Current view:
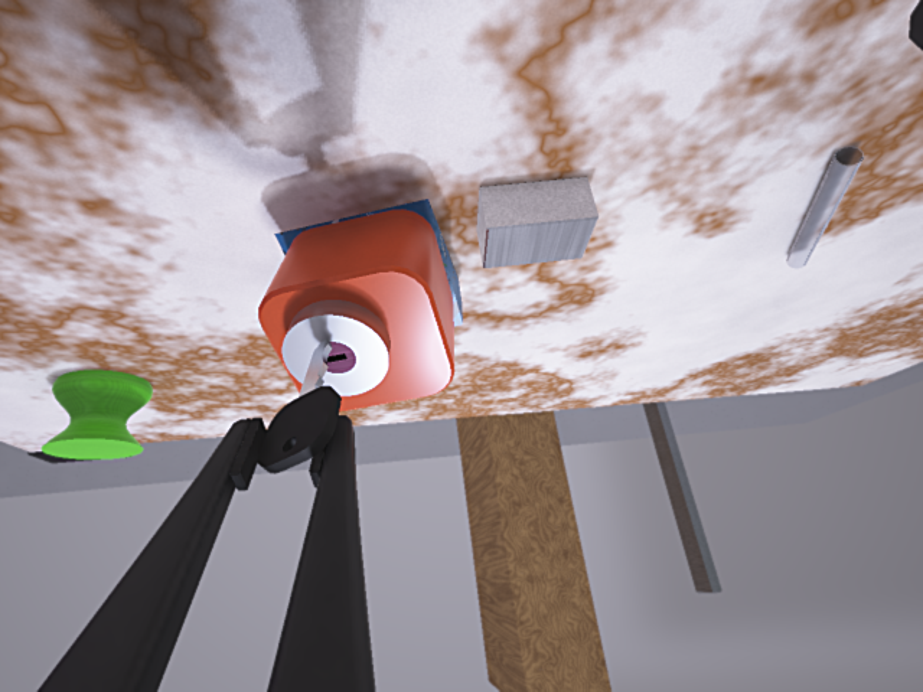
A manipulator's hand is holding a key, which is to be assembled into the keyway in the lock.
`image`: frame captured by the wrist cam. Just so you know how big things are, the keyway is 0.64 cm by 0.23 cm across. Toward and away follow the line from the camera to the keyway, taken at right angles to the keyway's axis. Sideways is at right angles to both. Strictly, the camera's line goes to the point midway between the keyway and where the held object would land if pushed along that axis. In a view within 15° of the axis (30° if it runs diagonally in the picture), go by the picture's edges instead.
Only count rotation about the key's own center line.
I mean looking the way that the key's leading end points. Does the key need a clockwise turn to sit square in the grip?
yes
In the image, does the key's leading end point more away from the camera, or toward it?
away
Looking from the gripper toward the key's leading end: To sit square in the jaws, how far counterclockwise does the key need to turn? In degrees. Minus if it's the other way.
-29
